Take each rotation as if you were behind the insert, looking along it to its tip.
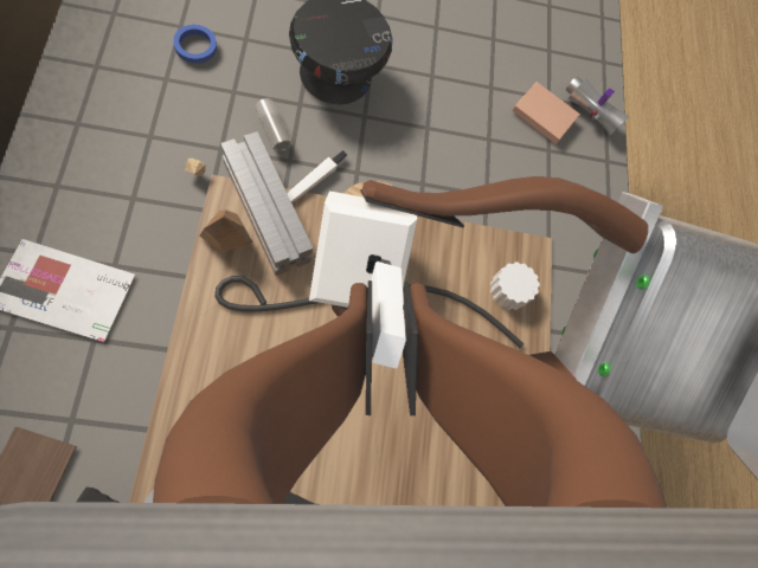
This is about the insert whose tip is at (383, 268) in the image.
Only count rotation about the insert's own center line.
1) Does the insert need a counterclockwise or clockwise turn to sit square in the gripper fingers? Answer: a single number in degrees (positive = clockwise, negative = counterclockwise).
-14
